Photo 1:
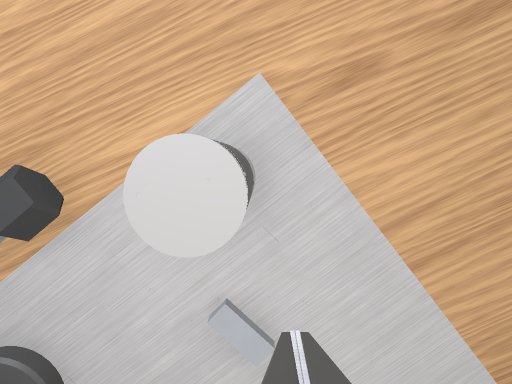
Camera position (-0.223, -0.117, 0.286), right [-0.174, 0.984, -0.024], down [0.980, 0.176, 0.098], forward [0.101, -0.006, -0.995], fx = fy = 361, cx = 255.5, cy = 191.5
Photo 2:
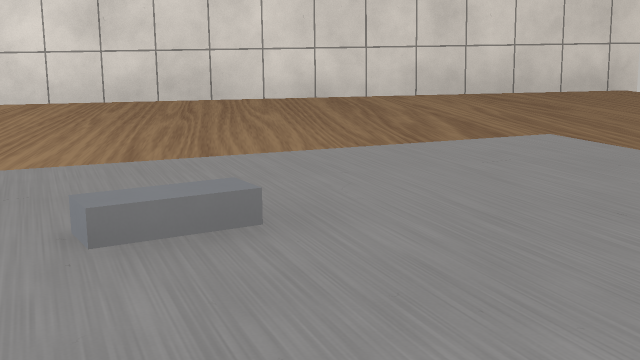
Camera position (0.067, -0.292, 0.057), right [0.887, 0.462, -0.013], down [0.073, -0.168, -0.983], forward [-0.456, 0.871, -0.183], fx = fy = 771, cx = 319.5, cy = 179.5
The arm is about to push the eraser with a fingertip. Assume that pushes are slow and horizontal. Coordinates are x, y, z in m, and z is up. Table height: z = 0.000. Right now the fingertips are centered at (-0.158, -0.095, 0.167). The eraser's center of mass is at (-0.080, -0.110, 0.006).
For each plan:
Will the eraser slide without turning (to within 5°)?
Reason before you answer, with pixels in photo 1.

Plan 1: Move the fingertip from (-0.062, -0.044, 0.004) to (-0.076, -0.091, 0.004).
Center of mass: (241, 332)
Path: (318, 366) to (263, 340)
Looking along the push, its line passes 0.001 m right of the center of mass.
That leaves almost no lever to turn it.
Answer: Yes.
